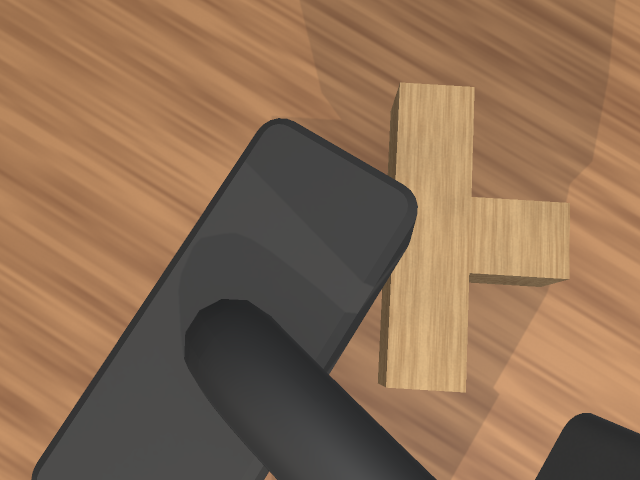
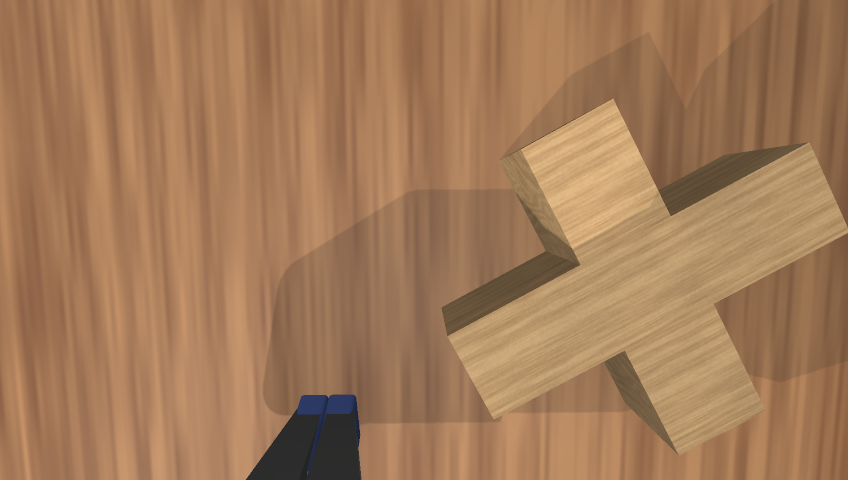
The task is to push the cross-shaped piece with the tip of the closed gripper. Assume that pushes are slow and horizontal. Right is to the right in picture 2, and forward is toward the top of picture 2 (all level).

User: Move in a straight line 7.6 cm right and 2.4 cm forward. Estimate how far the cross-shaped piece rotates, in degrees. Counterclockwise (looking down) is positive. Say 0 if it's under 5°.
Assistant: 17
